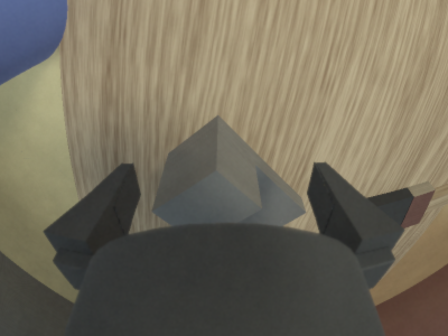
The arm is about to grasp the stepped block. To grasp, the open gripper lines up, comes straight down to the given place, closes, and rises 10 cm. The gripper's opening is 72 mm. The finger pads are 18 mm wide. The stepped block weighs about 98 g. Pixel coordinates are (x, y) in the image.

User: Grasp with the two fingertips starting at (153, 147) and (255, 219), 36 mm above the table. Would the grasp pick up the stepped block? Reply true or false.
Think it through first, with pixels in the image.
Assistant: Way in: clear.
The fingers overlap it by 15 mm from their tips.
Width at the pads: 33 mm
Once gripped, the pads press on it head-on.
Weight: about 98 g
Center of mass: (227, 187), 16 mm horizontally from the middle of where it's gripped
The pads can hold that.
Answer: true
